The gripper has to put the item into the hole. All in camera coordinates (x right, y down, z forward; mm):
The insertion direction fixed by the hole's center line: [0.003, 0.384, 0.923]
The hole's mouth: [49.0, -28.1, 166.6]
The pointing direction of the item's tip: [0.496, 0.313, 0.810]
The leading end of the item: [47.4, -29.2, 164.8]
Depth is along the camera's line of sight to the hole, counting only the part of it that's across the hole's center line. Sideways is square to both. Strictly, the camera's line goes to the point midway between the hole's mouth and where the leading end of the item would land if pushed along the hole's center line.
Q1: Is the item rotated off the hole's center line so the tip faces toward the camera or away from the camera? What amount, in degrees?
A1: Away, 16°

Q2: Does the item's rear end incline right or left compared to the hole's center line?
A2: Left

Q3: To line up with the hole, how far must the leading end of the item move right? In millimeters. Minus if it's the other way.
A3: +2
